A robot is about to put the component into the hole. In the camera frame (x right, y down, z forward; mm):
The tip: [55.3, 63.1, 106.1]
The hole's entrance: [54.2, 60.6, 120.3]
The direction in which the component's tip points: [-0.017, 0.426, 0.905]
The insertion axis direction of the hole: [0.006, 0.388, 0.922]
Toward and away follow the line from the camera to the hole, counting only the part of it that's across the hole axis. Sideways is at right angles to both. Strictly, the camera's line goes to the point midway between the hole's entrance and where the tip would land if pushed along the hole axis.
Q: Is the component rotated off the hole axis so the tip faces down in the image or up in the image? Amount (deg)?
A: 3° down

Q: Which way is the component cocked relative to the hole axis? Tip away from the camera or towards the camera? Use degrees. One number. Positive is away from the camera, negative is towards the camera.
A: -1

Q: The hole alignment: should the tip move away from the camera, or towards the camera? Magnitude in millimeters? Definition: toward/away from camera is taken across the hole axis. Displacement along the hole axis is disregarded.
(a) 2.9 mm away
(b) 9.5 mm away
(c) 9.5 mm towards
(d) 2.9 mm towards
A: d

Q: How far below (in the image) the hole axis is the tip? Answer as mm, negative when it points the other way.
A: 7.3
